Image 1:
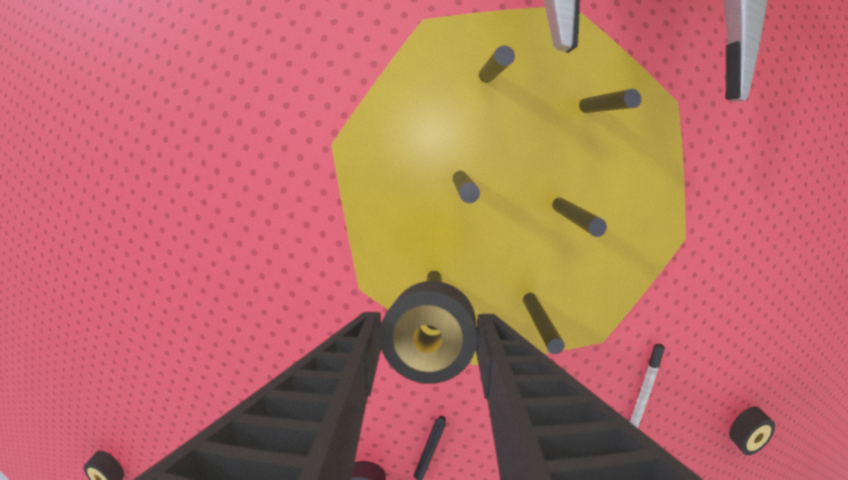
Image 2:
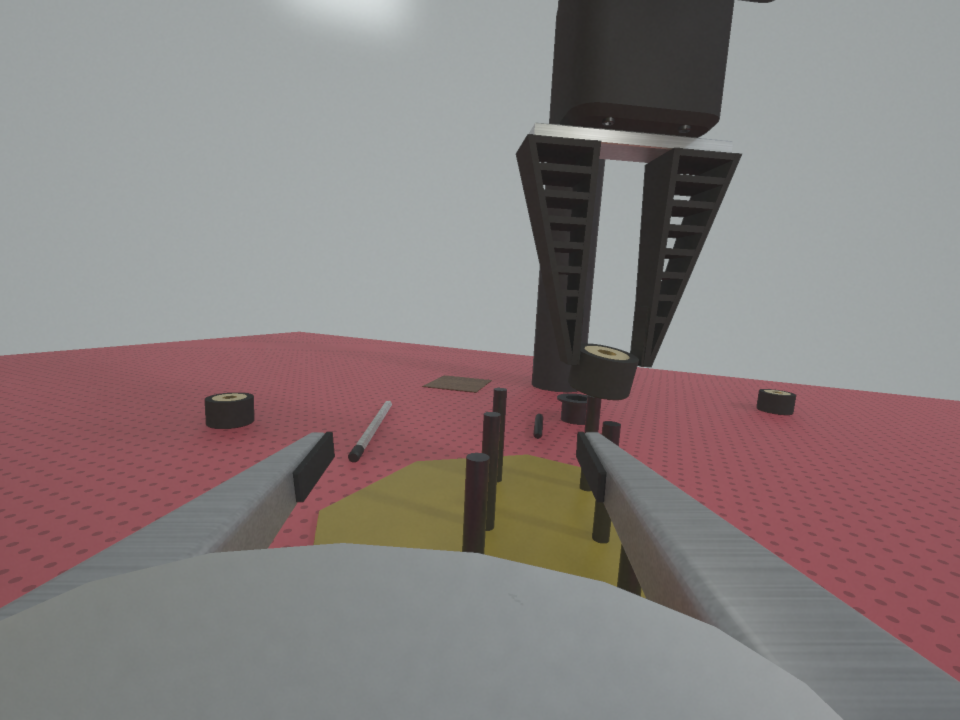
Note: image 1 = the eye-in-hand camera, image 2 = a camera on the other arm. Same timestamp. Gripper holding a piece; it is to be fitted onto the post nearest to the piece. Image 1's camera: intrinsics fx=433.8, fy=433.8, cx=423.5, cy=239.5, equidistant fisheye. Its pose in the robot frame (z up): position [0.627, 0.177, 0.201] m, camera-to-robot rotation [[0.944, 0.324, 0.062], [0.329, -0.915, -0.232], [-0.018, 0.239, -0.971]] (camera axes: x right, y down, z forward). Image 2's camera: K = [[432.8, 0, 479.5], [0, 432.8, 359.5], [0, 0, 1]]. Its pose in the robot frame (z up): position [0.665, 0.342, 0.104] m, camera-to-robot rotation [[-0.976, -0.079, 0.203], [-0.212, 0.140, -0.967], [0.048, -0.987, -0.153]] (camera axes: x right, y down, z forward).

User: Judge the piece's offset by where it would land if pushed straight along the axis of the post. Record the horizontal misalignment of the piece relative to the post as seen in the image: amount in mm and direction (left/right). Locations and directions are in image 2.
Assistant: 1.2 mm right

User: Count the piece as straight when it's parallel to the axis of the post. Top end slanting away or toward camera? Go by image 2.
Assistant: toward

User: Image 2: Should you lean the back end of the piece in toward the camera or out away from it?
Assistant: away

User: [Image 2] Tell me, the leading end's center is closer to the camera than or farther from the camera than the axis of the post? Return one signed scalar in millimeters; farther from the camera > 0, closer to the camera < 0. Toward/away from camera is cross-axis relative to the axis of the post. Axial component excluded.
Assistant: -1.1

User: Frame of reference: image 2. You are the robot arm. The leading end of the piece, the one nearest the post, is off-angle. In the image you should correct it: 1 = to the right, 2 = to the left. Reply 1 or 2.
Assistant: 1

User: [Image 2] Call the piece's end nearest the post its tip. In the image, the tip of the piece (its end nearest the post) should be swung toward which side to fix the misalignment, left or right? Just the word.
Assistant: right
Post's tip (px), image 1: (434, 321)
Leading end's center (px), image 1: (432, 322)
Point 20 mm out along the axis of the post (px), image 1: (435, 346)
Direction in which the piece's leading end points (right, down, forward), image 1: [0.11, -0.08, 0.99]
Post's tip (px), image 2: (594, 396)
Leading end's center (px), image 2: (597, 388)
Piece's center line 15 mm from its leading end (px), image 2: (604, 361)
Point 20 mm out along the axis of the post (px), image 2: (598, 358)
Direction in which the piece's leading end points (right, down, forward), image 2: [-0.15, 0.94, 0.29]
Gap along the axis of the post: 4.4 mm
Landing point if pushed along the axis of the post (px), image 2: (597, 396)
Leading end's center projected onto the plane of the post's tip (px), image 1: (432, 317)

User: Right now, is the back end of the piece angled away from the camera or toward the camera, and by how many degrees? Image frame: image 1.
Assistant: Toward the camera, 9 degrees

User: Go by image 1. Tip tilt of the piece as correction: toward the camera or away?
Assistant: As correction, the tip should be tilted 9° toward the camera.

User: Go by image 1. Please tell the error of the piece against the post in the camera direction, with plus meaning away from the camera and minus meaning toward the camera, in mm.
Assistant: -1.5 mm

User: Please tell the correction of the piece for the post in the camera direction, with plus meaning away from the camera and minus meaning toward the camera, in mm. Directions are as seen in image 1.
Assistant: +1.5 mm
